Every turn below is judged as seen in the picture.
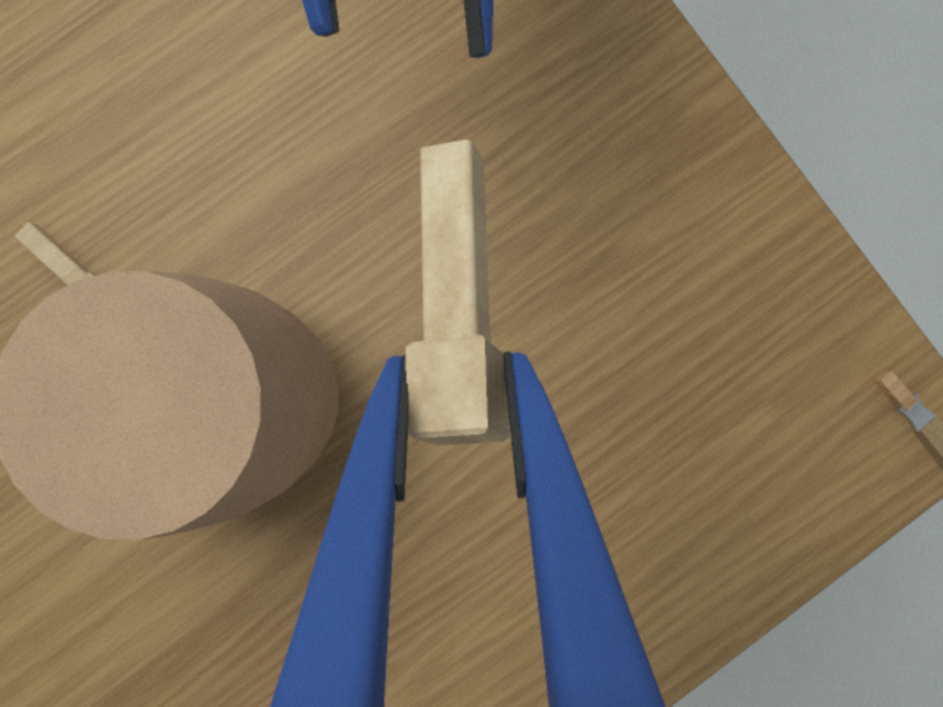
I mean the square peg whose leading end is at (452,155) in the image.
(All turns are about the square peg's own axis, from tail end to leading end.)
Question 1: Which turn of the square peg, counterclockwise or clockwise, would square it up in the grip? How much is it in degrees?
clockwise, 18°

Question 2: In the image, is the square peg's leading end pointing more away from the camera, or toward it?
away
